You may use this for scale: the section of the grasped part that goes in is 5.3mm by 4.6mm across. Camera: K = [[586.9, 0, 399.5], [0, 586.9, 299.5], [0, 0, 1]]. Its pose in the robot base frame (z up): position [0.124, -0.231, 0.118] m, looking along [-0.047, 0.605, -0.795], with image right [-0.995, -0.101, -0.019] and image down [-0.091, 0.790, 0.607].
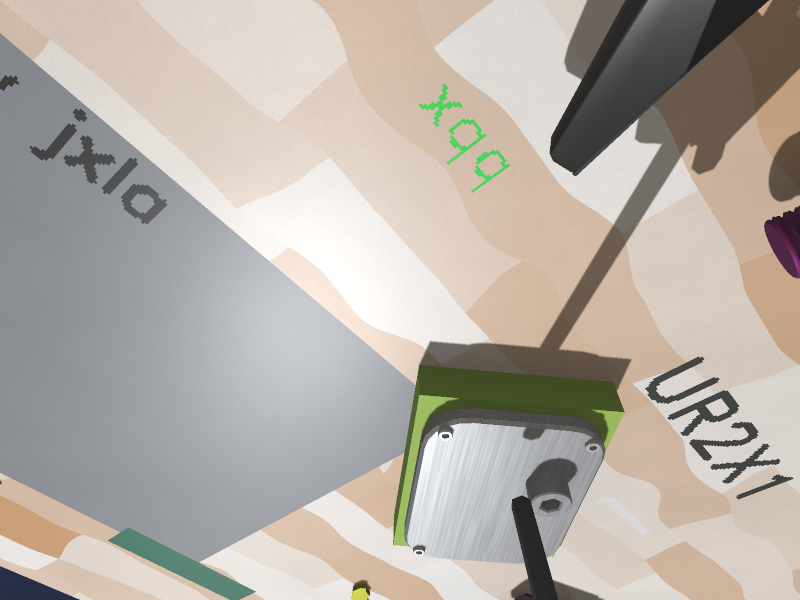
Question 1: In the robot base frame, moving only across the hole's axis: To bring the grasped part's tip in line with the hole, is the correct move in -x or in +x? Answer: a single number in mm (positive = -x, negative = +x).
11.4

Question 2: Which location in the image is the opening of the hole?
(551, 505)

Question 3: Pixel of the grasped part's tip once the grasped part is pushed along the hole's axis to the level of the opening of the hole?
(517, 482)

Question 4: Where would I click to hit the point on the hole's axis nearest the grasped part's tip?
(555, 525)

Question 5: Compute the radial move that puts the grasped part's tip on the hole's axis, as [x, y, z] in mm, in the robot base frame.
[-11.4, 9.0, 0.0]

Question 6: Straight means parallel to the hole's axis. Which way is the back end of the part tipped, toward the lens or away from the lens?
Toward the lens

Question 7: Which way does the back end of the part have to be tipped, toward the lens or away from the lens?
Away from the lens

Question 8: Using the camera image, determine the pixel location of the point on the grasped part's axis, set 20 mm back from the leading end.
(537, 569)

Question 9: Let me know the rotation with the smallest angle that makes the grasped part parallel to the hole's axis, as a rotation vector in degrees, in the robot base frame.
[-11, 1, 0]

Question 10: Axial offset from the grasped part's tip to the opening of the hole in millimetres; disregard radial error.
5.8 mm

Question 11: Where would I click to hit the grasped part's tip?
(520, 502)

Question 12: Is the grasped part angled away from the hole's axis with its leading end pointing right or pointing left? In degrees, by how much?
Left, 4 degrees

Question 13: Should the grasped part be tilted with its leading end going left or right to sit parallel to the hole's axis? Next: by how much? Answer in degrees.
Right, 4 degrees

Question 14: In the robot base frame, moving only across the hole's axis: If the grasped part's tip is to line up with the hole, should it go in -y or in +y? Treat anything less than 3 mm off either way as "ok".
+y

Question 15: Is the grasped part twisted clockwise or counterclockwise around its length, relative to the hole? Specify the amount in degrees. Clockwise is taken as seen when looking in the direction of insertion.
Counterclockwise, 5 degrees

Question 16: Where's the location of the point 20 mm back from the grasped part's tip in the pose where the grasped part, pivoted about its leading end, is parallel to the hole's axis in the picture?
(533, 579)

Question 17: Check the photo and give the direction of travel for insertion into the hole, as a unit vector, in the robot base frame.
[0.00, 0.00, -1.00]

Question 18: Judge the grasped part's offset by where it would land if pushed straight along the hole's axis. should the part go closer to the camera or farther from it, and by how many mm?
farther from the camera, 12.4 mm
